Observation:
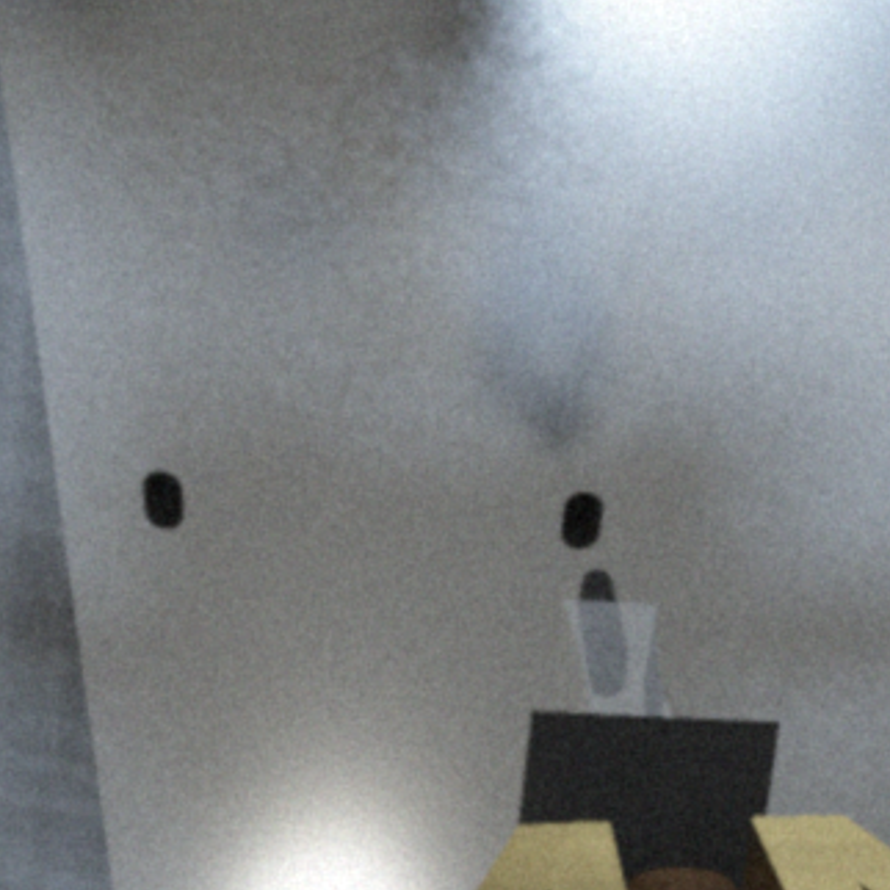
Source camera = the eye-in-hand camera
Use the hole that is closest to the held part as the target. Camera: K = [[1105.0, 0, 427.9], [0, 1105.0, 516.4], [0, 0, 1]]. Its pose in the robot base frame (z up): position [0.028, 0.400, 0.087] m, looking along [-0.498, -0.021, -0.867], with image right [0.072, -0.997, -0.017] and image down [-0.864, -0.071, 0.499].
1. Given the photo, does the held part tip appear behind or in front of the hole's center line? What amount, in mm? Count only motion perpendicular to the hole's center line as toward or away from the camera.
1.9 mm in front
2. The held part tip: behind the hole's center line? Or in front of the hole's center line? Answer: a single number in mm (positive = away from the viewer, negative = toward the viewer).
-1.9
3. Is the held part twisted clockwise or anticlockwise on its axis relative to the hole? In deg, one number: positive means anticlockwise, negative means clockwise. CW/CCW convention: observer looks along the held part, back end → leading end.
0
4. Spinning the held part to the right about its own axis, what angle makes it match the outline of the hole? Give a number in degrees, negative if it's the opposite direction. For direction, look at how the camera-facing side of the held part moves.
0
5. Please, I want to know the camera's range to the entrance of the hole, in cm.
9.3 cm
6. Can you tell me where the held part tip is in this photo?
x=594, y=594
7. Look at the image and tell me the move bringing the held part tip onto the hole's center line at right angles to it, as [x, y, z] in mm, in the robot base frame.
[-1.7, -0.7, 0.0]
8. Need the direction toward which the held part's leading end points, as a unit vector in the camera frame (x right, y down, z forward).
[0.01, -0.50, 0.86]
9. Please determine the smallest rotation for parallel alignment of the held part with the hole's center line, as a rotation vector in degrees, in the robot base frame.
[0, 0, 0]
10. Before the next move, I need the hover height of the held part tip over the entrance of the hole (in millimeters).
13.6
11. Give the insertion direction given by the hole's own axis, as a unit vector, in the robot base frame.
[0.00, 0.00, -1.00]
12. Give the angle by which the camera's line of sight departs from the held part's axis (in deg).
35
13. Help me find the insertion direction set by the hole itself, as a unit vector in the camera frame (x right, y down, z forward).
[0.02, -0.50, 0.87]
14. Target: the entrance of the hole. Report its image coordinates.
x=581, y=520
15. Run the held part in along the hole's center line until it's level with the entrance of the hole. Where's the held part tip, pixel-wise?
x=575, y=502
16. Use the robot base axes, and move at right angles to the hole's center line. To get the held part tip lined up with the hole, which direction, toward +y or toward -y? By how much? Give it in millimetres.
0.7 mm -y
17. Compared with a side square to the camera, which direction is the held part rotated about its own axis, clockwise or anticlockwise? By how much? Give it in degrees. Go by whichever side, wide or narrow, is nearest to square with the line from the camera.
16° clockwise
